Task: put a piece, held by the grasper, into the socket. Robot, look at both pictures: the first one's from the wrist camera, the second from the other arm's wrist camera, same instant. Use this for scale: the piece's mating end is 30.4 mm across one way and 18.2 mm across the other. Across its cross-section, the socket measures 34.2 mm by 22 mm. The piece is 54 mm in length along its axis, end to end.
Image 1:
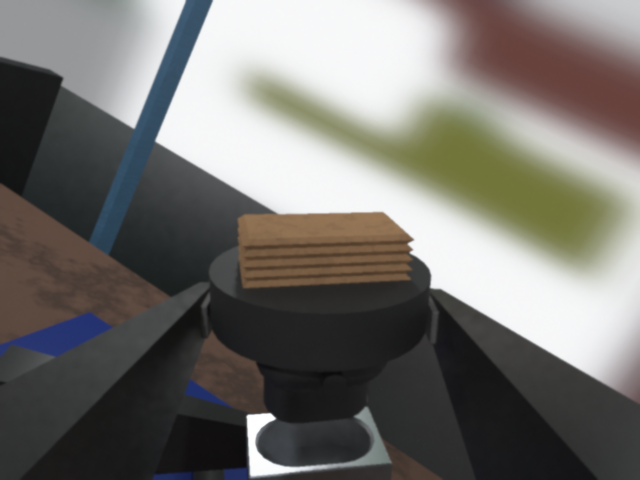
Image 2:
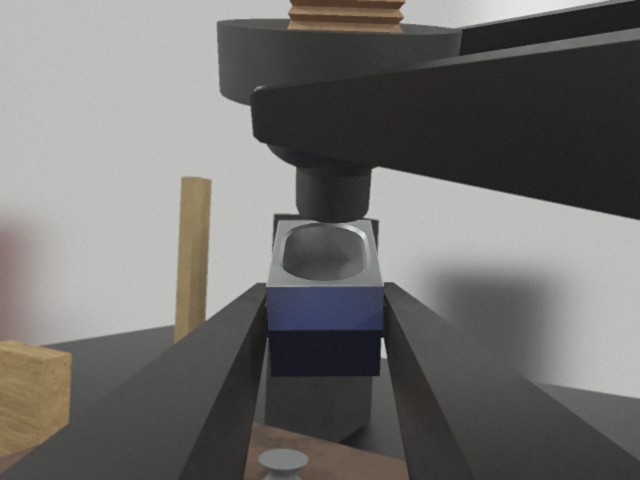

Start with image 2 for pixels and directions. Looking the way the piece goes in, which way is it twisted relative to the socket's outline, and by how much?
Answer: Counterclockwise, 2.0°
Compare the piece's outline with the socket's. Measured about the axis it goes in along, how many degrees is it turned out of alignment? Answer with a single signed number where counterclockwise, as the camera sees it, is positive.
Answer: +2.0 degrees
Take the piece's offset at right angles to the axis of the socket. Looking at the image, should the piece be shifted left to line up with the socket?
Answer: Yes
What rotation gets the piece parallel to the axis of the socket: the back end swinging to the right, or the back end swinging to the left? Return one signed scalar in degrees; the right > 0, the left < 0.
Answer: -2.4
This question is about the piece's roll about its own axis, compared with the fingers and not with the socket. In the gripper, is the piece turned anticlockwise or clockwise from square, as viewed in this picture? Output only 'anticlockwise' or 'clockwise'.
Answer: anticlockwise
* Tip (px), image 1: (316, 402)
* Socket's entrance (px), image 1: (314, 437)
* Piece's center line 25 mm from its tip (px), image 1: (319, 325)
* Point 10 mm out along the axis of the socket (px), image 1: (315, 409)
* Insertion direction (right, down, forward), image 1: [-0.03, 0.96, 0.29]
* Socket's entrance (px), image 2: (324, 248)
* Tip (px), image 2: (330, 201)
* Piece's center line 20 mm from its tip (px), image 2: (334, 123)
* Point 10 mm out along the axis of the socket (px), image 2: (324, 213)
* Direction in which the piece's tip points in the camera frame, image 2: [-0.03, 0.91, 0.42]
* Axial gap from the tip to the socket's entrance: 13 mm
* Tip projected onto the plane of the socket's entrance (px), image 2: (330, 248)
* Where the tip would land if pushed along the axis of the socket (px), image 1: (315, 441)
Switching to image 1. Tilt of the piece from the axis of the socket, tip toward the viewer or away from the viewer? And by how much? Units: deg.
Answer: Away, 2.4 degrees
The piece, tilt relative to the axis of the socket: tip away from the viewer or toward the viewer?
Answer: Away
